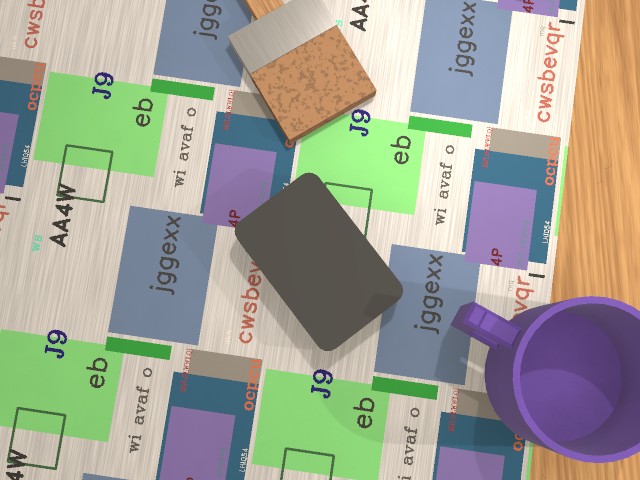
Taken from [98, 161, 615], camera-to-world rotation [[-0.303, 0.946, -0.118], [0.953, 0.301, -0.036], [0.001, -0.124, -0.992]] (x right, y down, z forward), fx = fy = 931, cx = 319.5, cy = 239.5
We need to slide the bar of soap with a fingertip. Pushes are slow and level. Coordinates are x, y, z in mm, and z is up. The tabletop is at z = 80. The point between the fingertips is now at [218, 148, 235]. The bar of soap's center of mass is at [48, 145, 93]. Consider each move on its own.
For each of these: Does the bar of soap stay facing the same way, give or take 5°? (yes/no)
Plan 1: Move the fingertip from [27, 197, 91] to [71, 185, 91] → no
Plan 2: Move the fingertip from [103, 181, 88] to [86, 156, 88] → no
